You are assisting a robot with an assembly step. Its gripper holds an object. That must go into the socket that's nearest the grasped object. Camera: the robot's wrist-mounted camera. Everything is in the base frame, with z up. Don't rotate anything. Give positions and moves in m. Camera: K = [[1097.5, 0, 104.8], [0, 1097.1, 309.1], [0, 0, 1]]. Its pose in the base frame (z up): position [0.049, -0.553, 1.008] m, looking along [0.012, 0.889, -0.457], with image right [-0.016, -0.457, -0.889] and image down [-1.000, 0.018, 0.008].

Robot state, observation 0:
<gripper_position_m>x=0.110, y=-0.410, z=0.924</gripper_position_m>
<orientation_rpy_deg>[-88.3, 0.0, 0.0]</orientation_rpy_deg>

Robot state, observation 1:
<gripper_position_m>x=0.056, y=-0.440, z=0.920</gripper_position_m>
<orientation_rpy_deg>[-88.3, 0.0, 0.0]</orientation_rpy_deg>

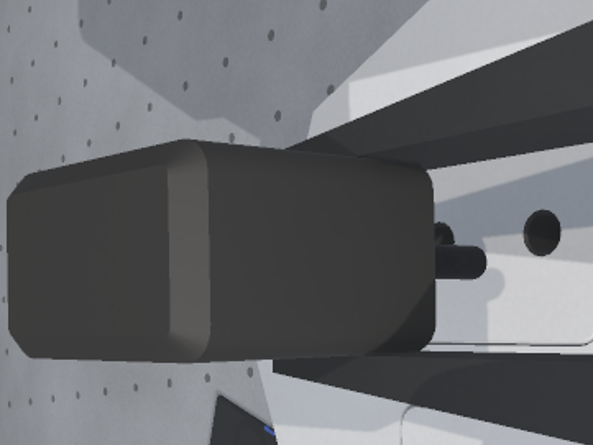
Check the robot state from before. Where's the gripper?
x=0.056, y=-0.440, z=0.920
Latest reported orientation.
[-88.3, 0.0, 0.0]
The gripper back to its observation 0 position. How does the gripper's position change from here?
x=0.054, y=0.030, z=0.004
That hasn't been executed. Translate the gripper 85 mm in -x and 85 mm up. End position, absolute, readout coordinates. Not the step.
x=-0.029, y=-0.440, z=1.005
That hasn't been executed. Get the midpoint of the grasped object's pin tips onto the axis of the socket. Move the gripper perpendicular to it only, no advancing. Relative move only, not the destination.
x=0.004, y=0.000, z=0.000
